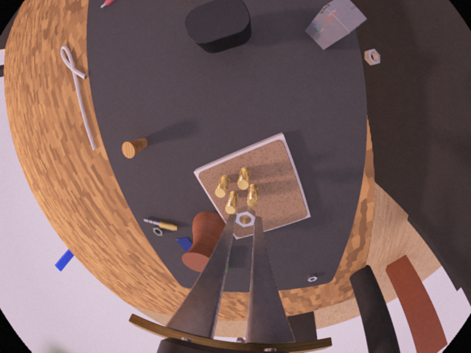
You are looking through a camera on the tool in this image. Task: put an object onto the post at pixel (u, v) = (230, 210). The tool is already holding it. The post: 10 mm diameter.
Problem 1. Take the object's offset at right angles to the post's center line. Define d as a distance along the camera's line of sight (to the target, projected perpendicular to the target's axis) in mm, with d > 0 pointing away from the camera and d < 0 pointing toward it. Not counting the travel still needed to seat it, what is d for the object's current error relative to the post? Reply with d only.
-3.9
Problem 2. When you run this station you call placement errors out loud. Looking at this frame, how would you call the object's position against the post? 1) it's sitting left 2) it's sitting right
2
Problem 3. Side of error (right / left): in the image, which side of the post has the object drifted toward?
Right
